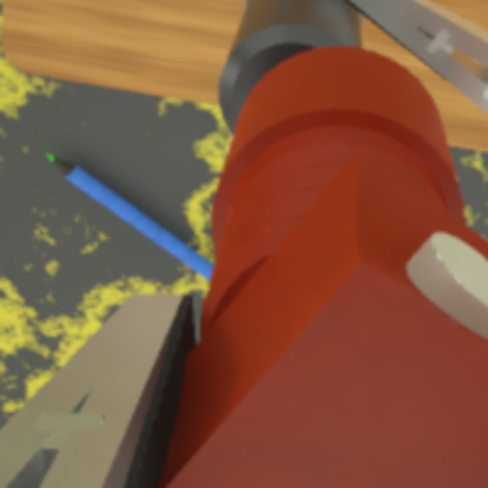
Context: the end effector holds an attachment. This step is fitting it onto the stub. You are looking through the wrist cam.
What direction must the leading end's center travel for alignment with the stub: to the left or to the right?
left
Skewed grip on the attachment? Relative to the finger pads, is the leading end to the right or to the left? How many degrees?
0°
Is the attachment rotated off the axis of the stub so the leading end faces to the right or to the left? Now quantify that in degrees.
1° right
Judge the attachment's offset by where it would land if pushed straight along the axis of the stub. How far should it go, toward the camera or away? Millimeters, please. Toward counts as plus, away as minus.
+1.6 mm
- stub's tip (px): (292, 101)
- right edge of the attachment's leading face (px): (444, 153)
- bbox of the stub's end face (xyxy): [231, 42, 352, 157]
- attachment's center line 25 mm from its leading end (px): (338, 237)
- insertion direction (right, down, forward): [-0.03, -0.39, 0.92]
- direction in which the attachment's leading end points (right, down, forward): [-0.02, -0.39, 0.92]
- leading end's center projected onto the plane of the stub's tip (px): (339, 115)
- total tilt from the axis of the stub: 1°
